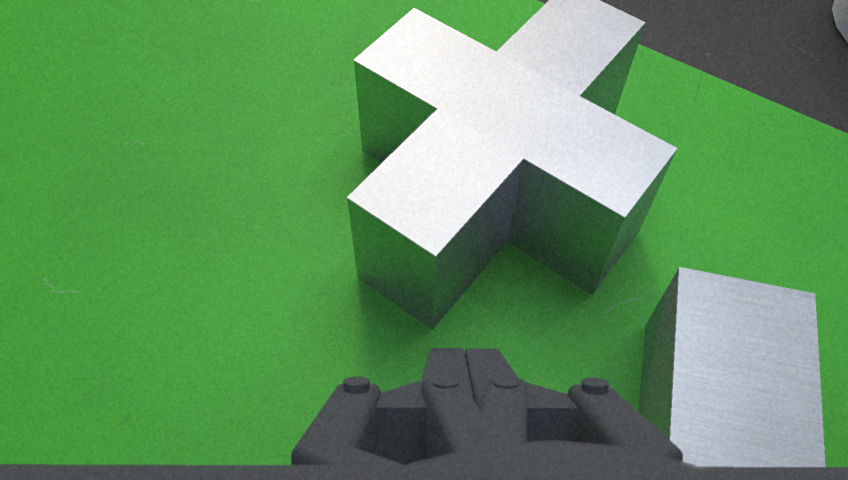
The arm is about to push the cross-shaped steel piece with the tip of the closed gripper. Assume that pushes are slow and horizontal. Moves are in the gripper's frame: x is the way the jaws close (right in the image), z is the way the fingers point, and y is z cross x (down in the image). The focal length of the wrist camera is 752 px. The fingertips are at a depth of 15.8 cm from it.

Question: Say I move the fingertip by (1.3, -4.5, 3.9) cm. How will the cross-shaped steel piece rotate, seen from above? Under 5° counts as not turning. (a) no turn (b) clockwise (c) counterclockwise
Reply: a
